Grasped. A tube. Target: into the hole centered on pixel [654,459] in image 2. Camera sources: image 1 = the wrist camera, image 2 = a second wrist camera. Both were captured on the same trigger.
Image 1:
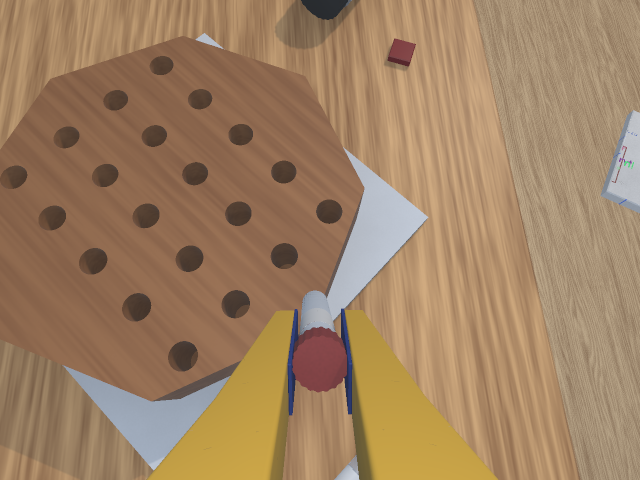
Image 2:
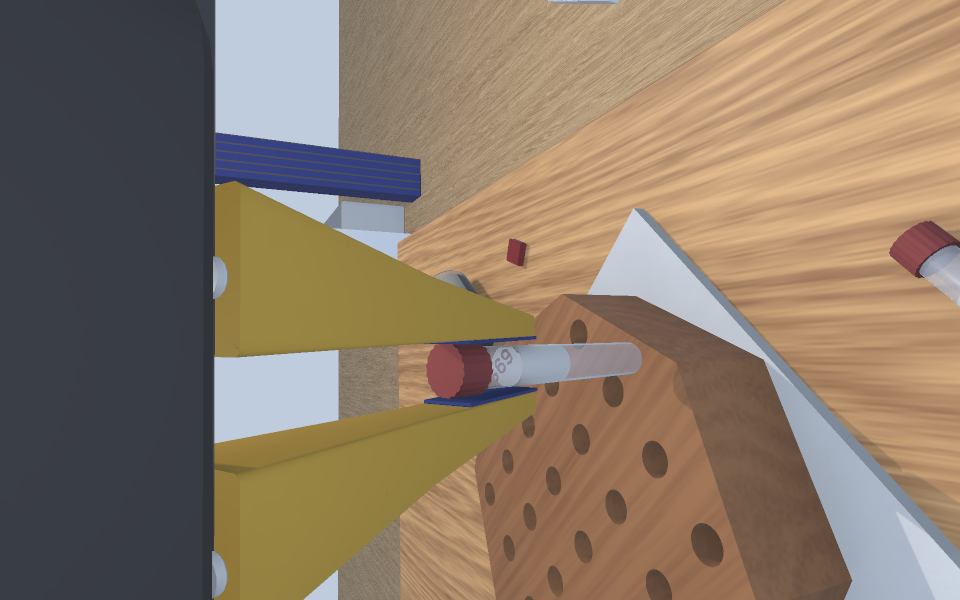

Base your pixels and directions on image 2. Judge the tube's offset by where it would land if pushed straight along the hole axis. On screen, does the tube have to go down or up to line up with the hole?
Down
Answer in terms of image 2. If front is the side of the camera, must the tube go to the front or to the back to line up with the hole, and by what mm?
To the back, 8.6 mm.
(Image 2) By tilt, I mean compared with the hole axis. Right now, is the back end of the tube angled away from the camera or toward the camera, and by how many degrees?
Toward the camera, 20.0 degrees
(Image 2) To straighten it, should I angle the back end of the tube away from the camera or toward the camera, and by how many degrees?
Away from the camera, 20.0 degrees
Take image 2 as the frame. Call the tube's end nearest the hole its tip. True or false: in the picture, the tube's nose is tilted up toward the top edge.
True
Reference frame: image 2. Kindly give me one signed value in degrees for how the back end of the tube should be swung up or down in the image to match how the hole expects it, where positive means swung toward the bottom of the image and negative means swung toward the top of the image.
-3.2°
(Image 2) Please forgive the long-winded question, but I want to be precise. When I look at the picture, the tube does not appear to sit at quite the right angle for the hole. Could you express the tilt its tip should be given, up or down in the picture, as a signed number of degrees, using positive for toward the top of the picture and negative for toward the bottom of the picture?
-3.2°
